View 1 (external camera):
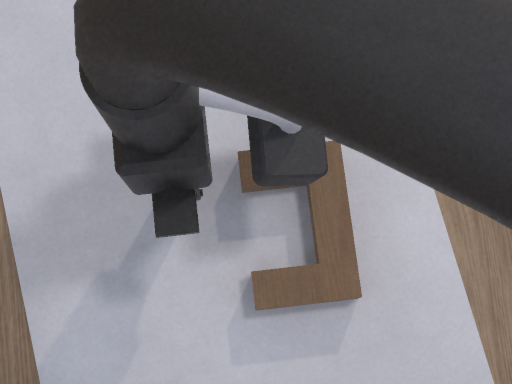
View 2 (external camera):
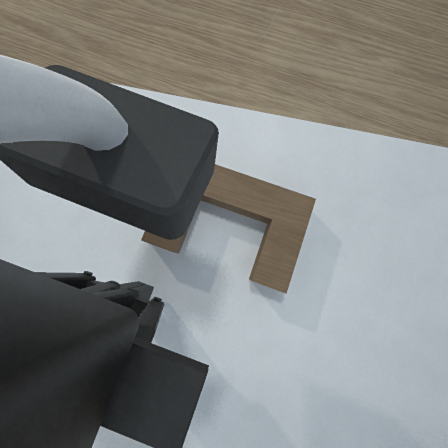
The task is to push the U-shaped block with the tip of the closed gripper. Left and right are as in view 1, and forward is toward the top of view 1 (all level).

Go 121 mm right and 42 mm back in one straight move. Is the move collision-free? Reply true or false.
false
